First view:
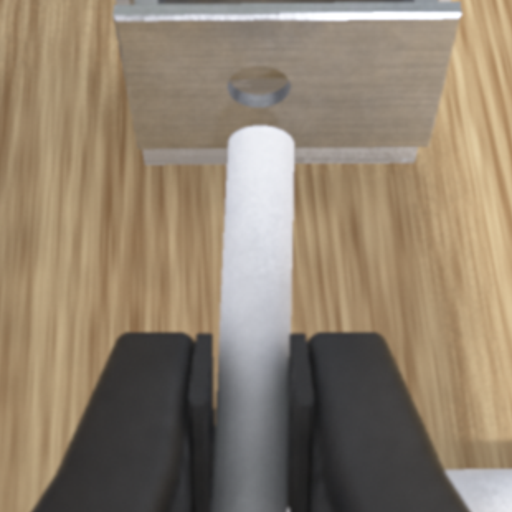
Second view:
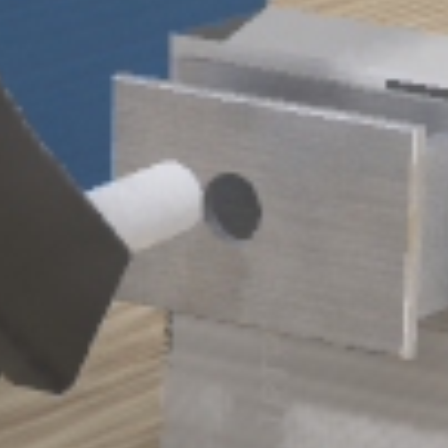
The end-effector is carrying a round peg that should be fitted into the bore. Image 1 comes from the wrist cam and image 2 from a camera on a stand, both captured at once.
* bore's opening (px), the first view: [258, 87]
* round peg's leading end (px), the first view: [261, 144]
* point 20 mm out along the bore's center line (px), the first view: [259, 211]
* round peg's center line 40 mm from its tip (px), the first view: [251, 451]
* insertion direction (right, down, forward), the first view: [0.00, -0.89, 0.46]
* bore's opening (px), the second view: [231, 208]
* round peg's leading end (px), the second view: [173, 196]
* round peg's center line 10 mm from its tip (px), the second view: [121, 217]
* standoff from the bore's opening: 12.4 mm
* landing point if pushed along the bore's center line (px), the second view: [234, 177]
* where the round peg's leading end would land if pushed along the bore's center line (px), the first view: [260, 68]
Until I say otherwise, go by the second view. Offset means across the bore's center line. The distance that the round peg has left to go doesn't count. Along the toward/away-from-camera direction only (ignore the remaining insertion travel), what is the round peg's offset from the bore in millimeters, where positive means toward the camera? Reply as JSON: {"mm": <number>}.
{"mm": 1.7}
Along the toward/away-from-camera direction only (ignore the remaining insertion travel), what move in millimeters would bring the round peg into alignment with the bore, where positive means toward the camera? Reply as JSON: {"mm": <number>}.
{"mm": -1.7}
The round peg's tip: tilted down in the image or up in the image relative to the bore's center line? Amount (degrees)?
up, 3 deg
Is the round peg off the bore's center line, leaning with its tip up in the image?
yes
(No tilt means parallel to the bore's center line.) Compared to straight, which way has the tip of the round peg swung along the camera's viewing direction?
Toward the camera
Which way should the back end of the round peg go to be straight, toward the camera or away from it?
Toward the camera, by 3°.
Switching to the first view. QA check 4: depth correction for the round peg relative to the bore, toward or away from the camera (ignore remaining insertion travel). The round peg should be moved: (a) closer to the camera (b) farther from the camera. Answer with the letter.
b
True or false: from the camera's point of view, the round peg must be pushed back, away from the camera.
True
